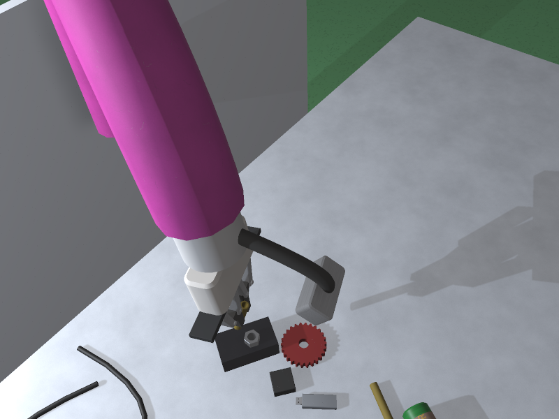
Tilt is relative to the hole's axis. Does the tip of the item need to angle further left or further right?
Further right
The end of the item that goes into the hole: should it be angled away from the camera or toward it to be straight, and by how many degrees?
Toward the camera, 9°
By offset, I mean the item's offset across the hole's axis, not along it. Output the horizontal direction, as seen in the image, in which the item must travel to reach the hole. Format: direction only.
right
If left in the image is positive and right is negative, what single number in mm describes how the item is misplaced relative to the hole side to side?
+13.0 mm
